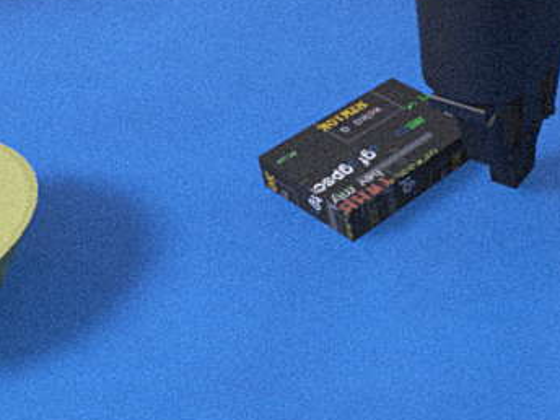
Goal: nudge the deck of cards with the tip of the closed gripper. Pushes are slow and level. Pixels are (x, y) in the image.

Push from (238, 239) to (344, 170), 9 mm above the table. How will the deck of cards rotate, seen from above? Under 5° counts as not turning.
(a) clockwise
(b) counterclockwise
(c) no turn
c
